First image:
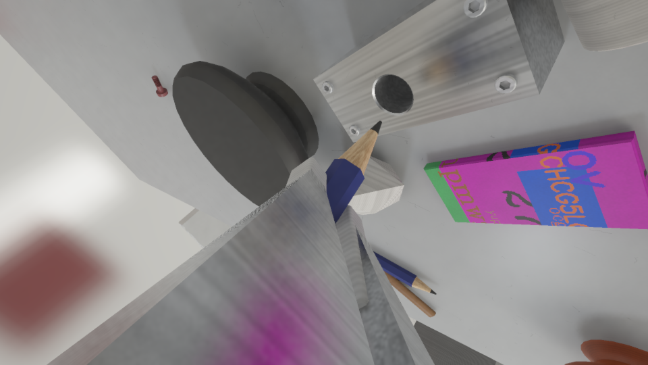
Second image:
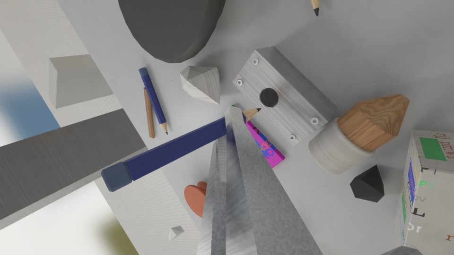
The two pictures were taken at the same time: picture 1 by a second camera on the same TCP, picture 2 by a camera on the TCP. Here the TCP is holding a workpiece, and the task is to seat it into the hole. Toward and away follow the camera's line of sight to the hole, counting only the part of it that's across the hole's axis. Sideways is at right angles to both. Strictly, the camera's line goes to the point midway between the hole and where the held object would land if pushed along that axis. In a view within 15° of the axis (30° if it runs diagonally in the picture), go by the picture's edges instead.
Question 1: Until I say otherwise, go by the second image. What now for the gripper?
Swing the workpiece's tail end 14 deg right and 5 deg up in the image, pivoting on its leading end. Move the workpiece 3 mm up in the image. Then slide it straight in.
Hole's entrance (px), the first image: [391, 95]
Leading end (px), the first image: [380, 121]
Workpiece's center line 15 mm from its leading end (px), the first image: [355, 159]
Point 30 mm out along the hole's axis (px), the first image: [341, 148]
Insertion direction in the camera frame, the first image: [0.61, -0.64, 0.47]
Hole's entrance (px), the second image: [268, 97]
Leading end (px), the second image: [260, 108]
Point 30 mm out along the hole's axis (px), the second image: [247, 110]
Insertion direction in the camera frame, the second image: [0.59, -0.37, 0.72]
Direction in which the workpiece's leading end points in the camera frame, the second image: [0.77, -0.36, 0.52]
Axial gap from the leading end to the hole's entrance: 14 mm
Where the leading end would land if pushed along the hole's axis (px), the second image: [269, 102]
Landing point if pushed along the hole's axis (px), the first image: [401, 98]
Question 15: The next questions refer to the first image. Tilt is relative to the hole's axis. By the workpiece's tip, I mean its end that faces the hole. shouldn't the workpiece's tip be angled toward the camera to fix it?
no
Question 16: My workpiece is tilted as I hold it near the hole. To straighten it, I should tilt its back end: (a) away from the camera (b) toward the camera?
b
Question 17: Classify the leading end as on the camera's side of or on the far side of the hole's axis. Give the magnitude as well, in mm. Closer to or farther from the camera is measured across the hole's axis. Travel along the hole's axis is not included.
2 mm to the camera's side
